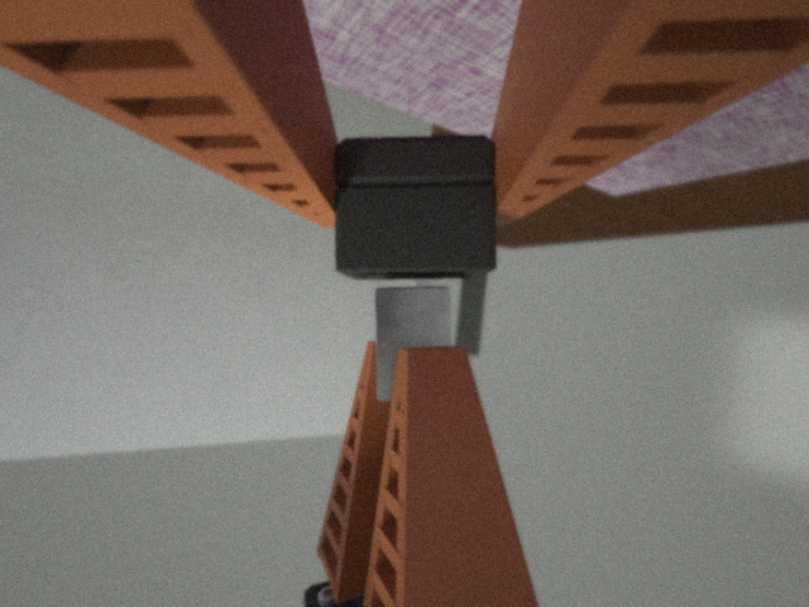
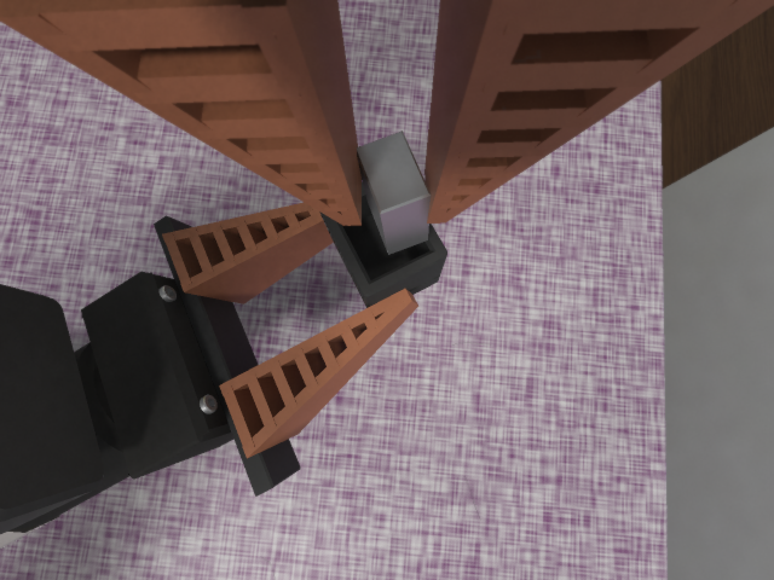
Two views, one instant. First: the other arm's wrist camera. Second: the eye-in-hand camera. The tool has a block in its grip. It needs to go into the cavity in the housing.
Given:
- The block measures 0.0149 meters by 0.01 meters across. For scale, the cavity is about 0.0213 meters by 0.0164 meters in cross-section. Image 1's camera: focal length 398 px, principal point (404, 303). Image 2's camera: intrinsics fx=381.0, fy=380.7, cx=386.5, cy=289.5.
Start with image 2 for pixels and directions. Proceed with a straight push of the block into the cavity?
No. Tilt the block's tail end 2° right, pivoting on its tip. Twist it 7° counterclockwise, as seen from its tail end. Shift the block 4.1 mm left. Then guide it straight in.
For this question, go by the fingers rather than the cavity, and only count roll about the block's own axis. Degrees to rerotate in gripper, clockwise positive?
+19°
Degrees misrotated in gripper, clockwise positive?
-19°
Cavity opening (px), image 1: (415, 275)
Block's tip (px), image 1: (410, 288)
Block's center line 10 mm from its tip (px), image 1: (411, 336)
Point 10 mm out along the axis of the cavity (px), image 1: (416, 325)
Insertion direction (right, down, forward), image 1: [-0.01, -1.00, 0.01]
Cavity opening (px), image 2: (381, 228)
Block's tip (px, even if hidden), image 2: (397, 221)
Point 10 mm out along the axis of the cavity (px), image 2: (378, 210)
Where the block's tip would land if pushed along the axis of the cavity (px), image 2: (397, 225)
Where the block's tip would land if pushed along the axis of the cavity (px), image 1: (410, 277)
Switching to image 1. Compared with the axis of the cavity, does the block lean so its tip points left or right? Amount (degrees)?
1° left
